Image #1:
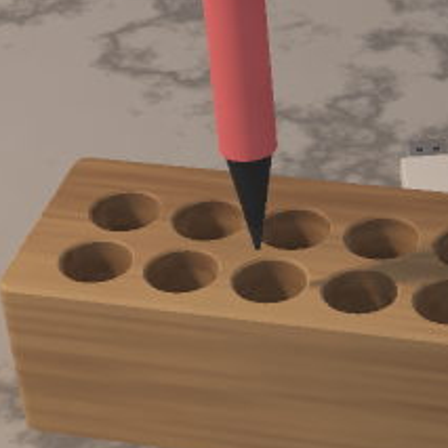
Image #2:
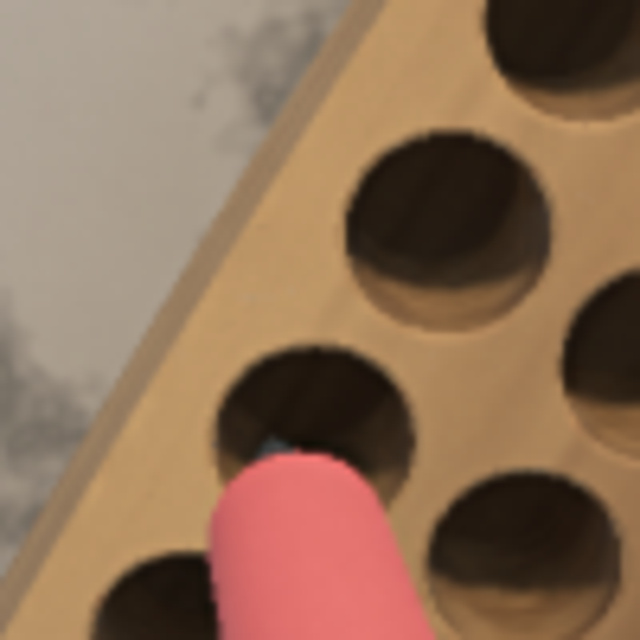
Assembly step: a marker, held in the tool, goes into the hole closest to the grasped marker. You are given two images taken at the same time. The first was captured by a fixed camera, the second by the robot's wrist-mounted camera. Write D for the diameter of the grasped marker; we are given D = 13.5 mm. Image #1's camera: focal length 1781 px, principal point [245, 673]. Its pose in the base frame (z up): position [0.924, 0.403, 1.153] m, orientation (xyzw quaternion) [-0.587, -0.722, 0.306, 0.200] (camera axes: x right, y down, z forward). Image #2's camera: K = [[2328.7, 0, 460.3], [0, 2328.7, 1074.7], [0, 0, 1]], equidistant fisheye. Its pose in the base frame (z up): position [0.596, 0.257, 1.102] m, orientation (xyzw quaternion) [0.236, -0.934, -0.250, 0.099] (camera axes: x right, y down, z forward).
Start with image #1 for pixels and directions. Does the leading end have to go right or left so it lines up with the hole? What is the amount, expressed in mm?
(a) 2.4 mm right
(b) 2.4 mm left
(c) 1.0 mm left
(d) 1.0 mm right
a
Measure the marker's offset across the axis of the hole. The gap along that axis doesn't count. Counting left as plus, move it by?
-2.4 mm
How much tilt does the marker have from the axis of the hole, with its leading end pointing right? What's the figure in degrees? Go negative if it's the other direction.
1
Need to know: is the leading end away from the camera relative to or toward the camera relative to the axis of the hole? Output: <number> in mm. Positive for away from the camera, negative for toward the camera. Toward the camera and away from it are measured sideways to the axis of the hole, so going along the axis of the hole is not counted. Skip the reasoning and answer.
-4.4
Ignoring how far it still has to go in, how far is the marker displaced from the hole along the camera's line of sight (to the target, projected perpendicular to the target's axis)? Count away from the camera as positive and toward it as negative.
-4.4 mm
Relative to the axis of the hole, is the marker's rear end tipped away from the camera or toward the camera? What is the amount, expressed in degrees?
Away, 5°
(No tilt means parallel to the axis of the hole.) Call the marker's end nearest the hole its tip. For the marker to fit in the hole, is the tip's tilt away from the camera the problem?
No
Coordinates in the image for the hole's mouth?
[270, 279]
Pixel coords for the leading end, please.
[257, 248]
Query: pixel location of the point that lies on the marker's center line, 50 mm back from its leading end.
[238, 47]
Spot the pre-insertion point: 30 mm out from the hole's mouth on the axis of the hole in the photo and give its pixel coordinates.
[262, 172]
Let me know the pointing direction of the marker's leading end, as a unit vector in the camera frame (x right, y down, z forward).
[0.09, 0.73, 0.68]
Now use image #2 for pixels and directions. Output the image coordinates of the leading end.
[271, 447]
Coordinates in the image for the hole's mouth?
[313, 446]
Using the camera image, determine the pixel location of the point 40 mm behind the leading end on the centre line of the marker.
[314, 599]
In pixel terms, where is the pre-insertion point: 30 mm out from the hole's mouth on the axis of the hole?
[317, 547]
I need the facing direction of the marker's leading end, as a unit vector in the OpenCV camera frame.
[-0.15, -0.51, 0.85]
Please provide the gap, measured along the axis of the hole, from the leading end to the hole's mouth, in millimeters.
12.1 mm
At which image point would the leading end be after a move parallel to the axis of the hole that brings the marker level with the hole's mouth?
[272, 411]
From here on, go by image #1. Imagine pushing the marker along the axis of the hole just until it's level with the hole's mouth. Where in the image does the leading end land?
[260, 290]
